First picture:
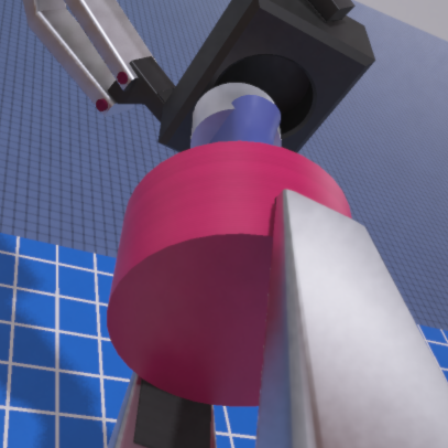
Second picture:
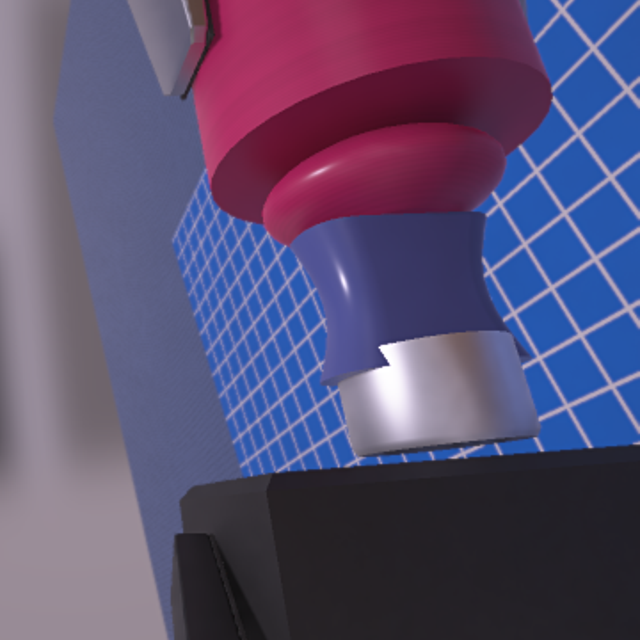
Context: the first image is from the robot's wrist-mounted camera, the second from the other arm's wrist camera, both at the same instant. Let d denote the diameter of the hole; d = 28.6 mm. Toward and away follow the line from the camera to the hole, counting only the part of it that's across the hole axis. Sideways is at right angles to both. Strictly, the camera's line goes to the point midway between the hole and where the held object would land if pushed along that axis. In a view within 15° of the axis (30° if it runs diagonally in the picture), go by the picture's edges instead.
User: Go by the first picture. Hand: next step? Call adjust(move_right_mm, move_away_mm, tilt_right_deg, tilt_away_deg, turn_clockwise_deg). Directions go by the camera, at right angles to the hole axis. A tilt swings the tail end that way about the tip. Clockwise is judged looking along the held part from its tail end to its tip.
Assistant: adjust(8.4, -4.3, 0, 1, 0)
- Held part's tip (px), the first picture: (235,117)
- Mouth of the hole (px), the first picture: (263,100)
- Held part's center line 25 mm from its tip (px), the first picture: (236,170)
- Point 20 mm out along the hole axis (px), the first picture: (266,141)
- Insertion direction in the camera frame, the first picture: [0.05, -0.60, 0.79]
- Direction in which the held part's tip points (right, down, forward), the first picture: [0.05, -0.60, 0.80]
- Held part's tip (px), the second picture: (443,447)
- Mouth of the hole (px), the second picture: (378,468)
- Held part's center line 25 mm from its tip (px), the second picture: (401,289)
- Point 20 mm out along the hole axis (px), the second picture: (350,342)
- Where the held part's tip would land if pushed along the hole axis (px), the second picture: (447,461)
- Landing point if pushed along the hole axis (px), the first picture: (235,113)
